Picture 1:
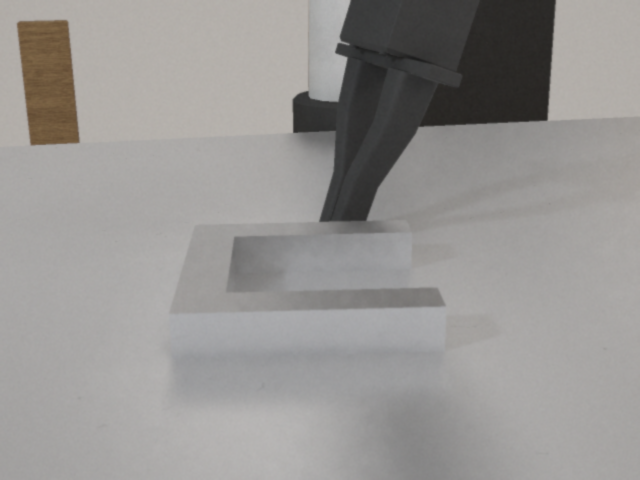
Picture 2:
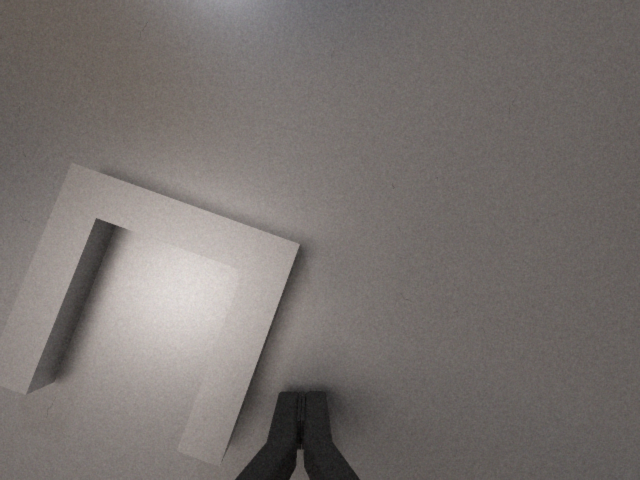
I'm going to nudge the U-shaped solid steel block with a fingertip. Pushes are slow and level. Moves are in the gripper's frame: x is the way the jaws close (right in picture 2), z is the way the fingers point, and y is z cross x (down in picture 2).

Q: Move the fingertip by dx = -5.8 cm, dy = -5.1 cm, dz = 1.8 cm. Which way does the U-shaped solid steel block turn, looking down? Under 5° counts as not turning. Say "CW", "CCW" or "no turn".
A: no turn

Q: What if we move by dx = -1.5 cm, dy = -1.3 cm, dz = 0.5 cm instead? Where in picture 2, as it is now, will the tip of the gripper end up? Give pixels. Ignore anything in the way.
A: [270, 375]
